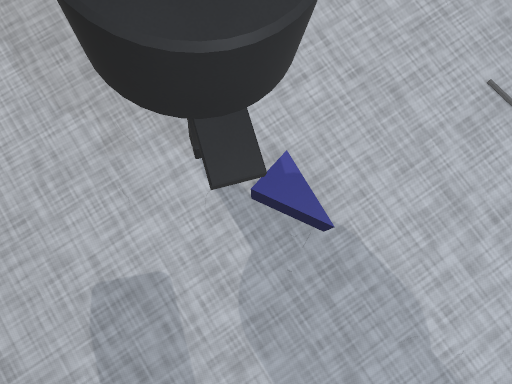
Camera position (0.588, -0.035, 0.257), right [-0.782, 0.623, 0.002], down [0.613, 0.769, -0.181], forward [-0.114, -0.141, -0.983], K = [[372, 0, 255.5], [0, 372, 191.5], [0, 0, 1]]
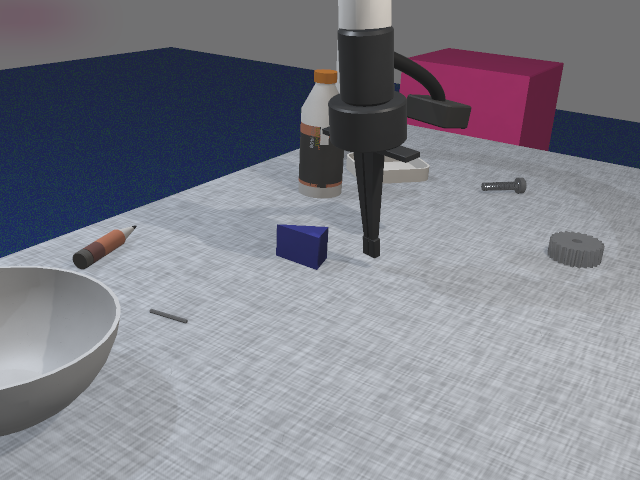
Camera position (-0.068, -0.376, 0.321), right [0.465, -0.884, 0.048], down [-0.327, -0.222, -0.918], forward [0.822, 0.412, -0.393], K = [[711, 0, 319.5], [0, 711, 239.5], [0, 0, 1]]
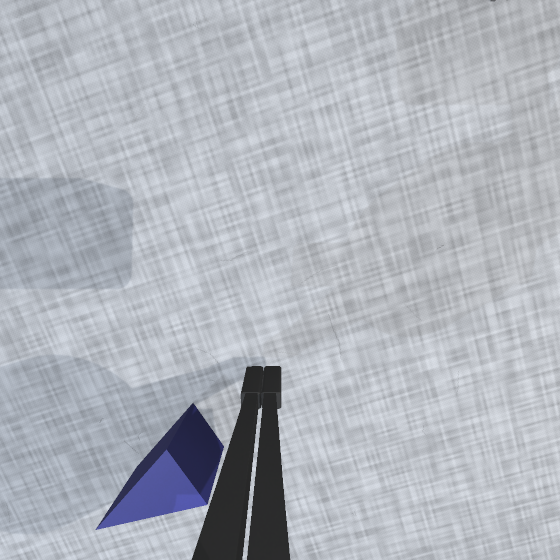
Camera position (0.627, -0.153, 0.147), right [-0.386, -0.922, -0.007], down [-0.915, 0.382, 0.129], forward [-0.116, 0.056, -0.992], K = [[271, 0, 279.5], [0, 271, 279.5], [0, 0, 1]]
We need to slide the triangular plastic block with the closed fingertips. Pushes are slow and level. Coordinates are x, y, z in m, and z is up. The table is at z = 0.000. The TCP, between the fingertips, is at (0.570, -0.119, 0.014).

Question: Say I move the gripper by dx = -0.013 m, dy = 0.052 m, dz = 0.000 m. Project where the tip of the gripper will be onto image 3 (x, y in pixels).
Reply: (183, 429)

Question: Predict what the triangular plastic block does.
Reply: It slides, and turns counterclockwise by about 20° (seen from above).
